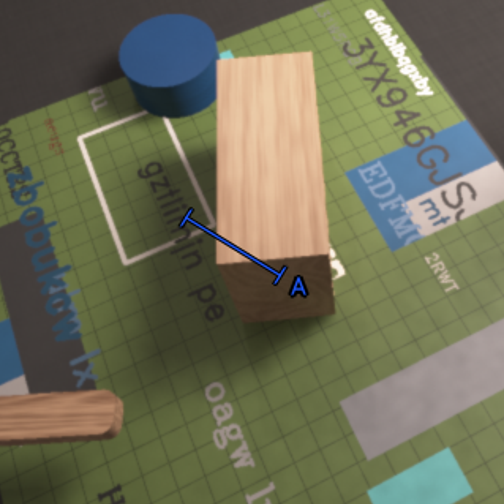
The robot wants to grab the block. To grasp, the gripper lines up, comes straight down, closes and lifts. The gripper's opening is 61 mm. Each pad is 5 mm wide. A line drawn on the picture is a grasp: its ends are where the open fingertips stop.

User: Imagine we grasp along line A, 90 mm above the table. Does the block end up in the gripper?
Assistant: No
